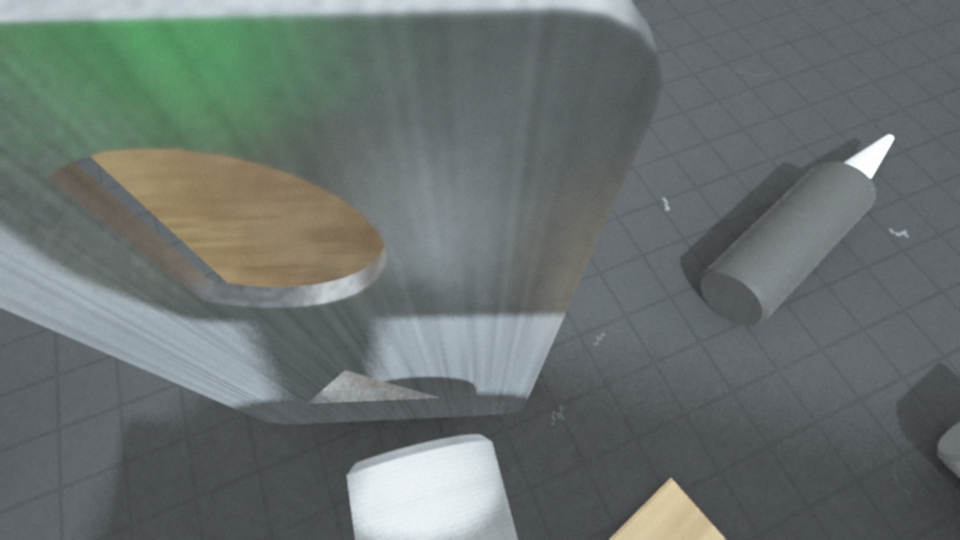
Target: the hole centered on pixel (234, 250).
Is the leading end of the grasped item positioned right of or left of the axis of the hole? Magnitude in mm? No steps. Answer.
Right, 20 mm
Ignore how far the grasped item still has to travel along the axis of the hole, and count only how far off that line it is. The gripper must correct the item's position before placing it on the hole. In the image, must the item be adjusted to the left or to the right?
To the left
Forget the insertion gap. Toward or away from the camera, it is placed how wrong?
Too far away from the camera
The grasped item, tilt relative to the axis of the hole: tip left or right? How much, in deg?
Left, 12°
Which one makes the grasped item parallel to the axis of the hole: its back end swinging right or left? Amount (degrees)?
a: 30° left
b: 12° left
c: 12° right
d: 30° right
b
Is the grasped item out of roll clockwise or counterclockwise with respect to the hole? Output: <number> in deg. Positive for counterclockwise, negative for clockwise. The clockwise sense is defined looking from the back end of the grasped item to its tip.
1
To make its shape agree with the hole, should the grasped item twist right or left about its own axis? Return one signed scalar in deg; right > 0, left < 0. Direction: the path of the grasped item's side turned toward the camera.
1
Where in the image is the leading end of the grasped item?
(410, 456)
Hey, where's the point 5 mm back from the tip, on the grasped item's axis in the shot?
(417, 493)
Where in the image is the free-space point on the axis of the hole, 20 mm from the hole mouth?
(178, 512)
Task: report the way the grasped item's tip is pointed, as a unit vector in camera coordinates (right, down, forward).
[-0.26, -0.87, 0.42]
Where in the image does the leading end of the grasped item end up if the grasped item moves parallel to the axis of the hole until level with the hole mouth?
(411, 367)
